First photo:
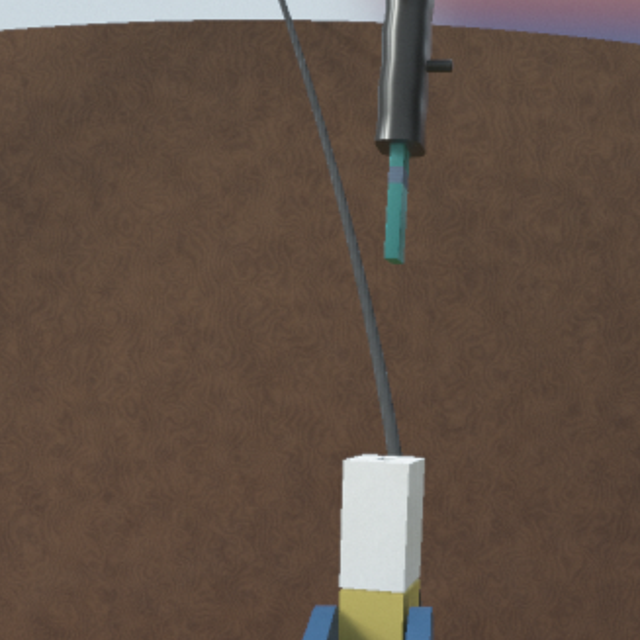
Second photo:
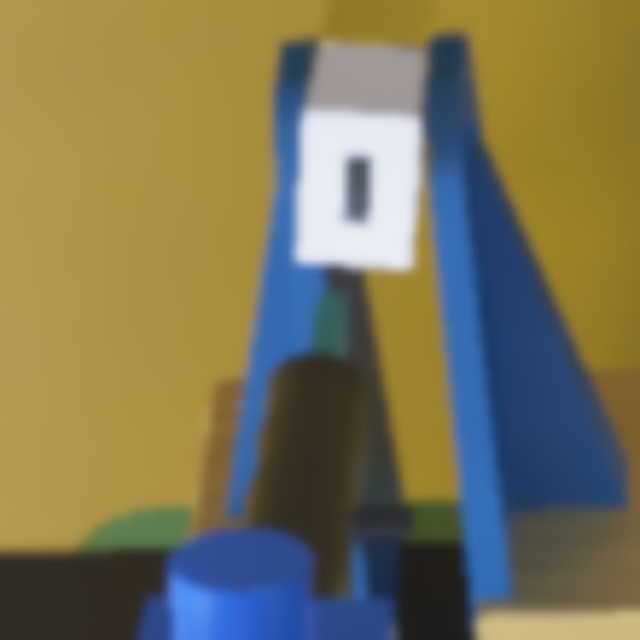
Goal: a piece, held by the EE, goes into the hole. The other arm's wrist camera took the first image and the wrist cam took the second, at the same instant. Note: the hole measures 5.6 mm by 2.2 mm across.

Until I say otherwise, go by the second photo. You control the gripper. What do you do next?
Turn the piece 3 degrees clockwise, as seen from its back end. Then guide it straight in.
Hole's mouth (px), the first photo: x=385, y=459
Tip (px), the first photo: x=394, y=261
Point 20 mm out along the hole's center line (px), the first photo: x=392, y=306
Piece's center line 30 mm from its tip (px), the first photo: x=406, y=47
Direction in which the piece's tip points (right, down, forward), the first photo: [-0.05, 0.99, 0.12]
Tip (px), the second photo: x=333, y=329
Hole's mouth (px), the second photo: x=357, y=190
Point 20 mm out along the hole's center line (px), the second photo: x=340, y=295
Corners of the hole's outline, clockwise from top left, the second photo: x=344, y=154, x=374, y=155, x=370, y=226, x=341, y=224
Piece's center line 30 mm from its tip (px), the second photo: x=300, y=541
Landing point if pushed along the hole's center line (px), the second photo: x=355, y=189
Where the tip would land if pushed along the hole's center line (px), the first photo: x=384, y=458
